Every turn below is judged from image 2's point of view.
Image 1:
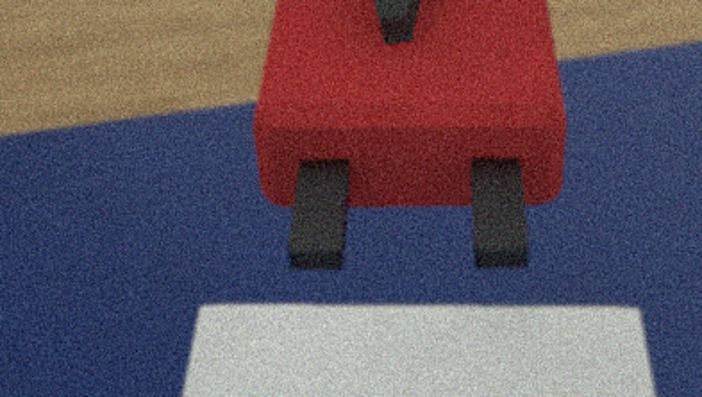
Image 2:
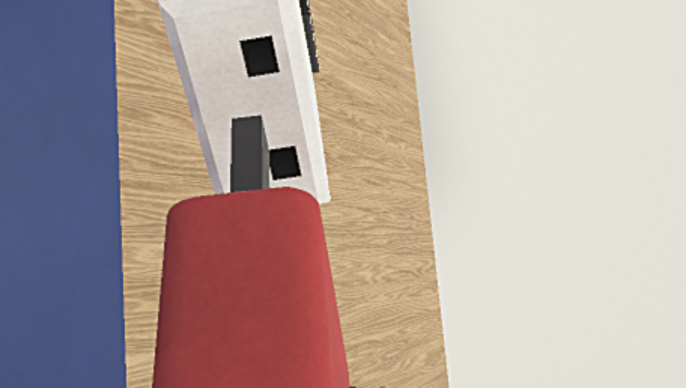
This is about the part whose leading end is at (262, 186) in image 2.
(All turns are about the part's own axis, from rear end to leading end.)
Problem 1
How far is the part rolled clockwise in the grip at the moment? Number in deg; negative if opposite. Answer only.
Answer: -8.2

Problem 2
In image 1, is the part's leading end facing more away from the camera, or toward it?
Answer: toward

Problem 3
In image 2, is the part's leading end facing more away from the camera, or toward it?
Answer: away

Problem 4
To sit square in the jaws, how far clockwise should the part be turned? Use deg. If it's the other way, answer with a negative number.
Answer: 8.2
